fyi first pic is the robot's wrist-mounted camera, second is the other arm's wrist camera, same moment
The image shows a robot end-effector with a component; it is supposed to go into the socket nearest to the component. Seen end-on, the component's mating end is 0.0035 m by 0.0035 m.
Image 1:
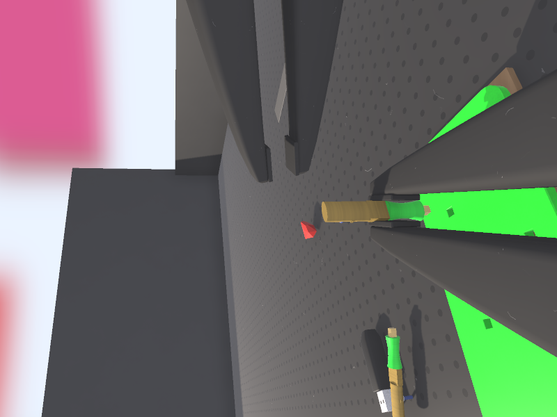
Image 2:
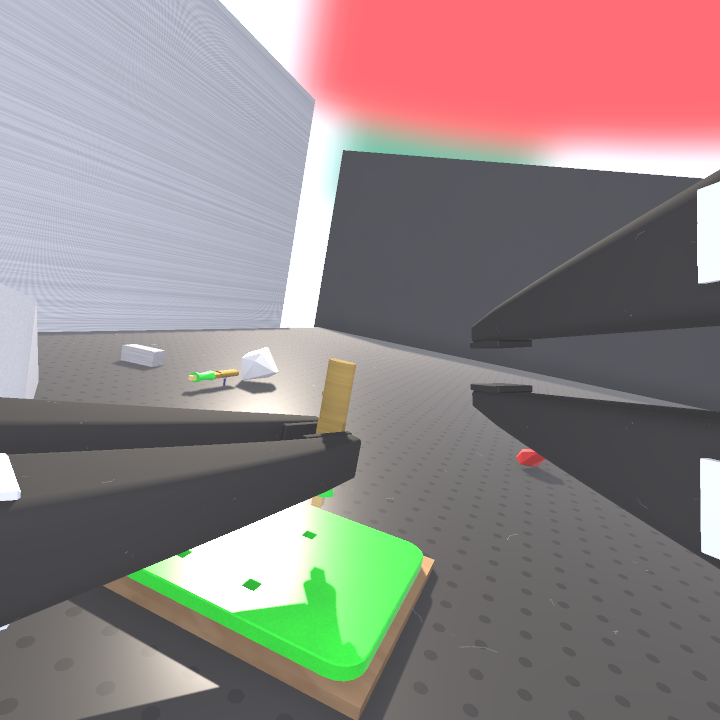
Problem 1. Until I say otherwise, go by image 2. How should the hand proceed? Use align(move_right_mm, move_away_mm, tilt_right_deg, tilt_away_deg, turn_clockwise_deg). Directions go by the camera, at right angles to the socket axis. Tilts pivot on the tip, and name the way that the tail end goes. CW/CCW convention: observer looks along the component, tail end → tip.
align(-0.9, 0.4, 0, 0, 3)
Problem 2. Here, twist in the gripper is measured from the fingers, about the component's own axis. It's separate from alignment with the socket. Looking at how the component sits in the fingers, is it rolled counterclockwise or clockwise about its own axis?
counterclockwise
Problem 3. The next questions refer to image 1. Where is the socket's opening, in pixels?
[450, 211]
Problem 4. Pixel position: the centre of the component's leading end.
[428, 210]
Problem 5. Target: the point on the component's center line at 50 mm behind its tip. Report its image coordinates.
[328, 211]
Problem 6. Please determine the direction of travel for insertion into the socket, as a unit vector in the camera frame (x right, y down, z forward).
[0.97, -0.01, 0.26]
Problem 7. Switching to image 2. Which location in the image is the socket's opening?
[309, 534]
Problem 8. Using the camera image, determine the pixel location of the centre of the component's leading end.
[317, 504]
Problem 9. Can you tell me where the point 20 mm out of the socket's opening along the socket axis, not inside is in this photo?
[318, 482]
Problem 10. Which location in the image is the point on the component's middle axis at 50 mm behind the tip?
[341, 367]
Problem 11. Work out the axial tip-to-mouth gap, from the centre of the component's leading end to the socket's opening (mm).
11.9 mm
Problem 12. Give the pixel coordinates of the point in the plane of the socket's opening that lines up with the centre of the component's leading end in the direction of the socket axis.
[312, 535]
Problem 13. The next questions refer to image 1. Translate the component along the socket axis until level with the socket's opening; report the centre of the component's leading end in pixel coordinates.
[449, 209]
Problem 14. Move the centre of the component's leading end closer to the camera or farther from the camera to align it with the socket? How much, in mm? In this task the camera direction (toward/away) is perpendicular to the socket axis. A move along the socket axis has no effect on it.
closer, 0.4 mm
